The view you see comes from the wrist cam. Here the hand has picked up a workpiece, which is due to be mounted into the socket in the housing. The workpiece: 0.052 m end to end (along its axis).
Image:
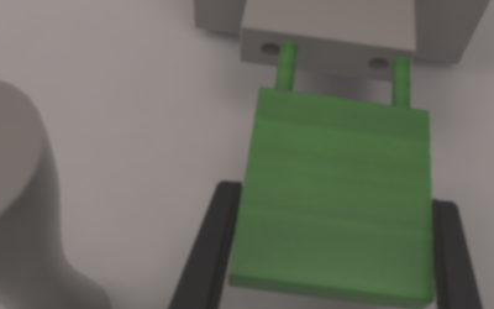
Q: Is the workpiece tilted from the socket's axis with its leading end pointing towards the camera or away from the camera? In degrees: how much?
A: towards, 4°

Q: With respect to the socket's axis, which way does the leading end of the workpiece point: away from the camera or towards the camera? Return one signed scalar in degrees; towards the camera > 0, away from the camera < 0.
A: +4

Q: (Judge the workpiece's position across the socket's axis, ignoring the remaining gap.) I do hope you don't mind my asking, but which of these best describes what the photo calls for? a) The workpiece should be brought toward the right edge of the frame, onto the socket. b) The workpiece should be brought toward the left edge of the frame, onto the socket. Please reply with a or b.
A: b

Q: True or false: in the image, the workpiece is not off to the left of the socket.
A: True

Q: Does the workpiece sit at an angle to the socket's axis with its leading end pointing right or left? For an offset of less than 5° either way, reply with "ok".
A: ok

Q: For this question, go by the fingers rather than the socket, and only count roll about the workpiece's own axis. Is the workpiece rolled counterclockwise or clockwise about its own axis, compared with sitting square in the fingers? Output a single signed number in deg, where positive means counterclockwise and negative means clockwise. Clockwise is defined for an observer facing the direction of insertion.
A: -7

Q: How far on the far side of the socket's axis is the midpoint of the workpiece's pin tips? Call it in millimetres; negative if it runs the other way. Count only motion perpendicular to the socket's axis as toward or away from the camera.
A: -5.5

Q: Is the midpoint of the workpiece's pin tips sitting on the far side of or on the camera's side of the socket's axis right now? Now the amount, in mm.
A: camera's side, 5.5 mm

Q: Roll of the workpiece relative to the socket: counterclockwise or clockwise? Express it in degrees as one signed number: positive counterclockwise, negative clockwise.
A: -1

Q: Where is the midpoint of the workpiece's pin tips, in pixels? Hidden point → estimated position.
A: [345, 51]

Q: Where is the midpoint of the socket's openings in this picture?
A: [325, 56]

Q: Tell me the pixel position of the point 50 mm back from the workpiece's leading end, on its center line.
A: [329, 283]

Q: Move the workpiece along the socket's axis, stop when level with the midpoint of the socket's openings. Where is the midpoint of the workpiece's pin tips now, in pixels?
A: [345, 45]

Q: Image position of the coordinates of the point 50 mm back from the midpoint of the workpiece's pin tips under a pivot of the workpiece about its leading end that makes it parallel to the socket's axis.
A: [331, 279]

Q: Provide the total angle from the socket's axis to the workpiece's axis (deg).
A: 4°
